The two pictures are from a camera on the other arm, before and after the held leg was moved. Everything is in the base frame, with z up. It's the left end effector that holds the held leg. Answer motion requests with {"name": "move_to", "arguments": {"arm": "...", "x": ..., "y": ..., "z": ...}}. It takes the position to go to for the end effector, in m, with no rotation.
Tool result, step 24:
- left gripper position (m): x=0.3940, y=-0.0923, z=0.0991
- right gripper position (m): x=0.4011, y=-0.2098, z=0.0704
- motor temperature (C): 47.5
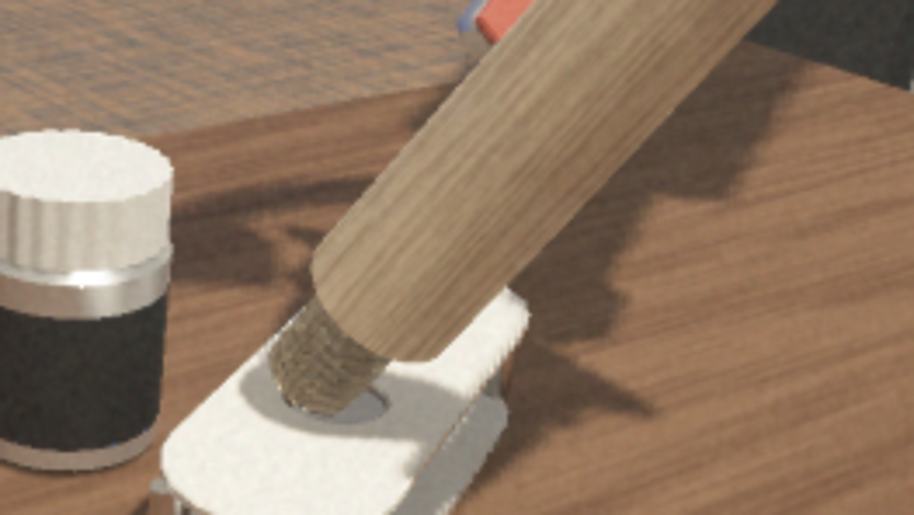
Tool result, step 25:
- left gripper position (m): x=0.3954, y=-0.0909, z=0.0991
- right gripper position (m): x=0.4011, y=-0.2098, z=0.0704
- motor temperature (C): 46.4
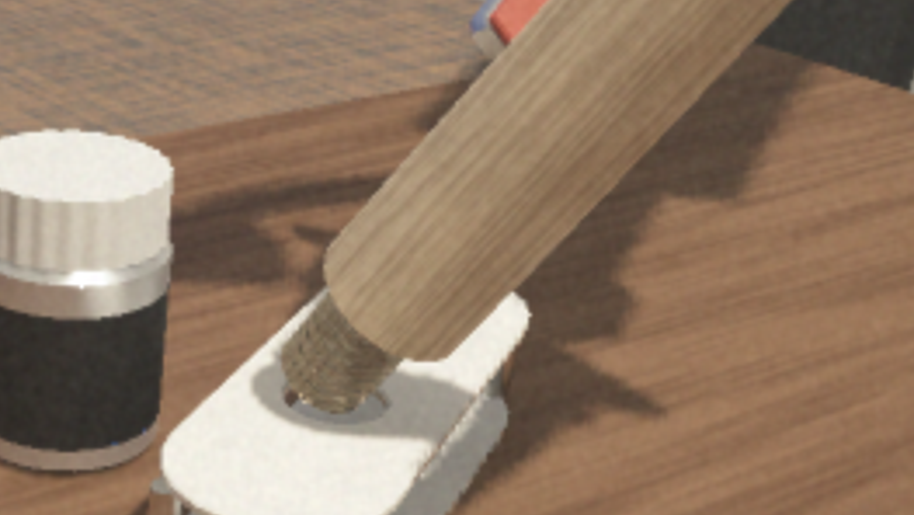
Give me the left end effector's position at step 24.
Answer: x=0.3940, y=-0.0923, z=0.0991
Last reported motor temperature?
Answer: 46.4 C
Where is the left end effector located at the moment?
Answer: x=0.3954, y=-0.0909, z=0.0991
